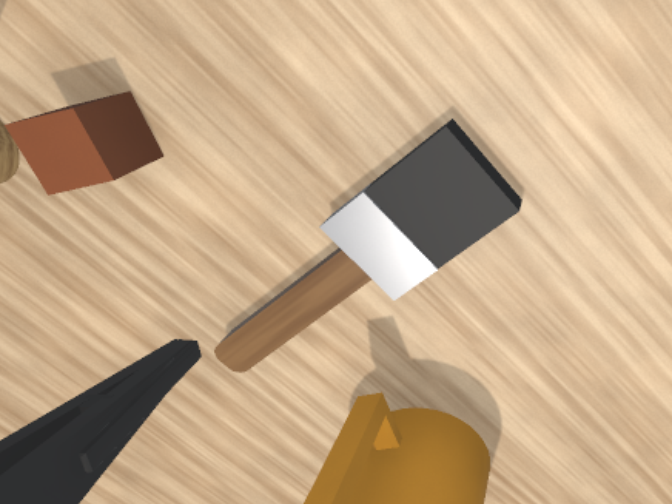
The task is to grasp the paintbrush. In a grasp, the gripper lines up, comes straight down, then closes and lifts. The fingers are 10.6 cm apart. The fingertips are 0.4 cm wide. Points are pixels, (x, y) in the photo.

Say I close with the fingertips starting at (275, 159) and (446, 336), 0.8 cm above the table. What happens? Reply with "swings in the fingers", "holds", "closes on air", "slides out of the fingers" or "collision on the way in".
holds
